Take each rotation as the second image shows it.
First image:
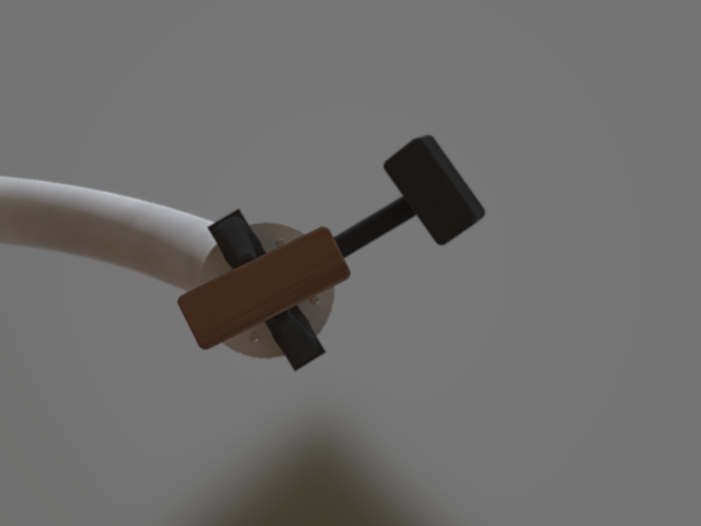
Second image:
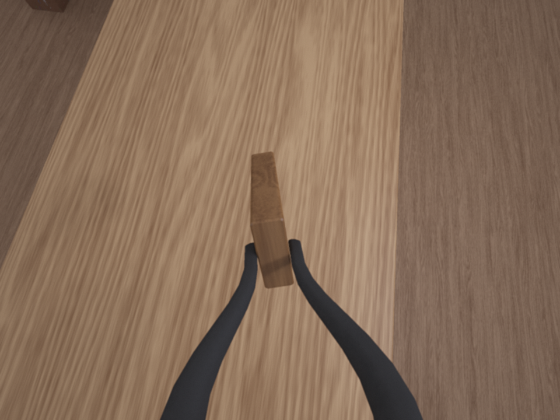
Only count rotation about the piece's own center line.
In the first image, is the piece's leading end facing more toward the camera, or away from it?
Toward
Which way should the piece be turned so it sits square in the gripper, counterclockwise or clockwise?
Clockwise
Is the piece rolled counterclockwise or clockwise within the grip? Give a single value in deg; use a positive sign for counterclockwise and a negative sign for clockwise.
4.7
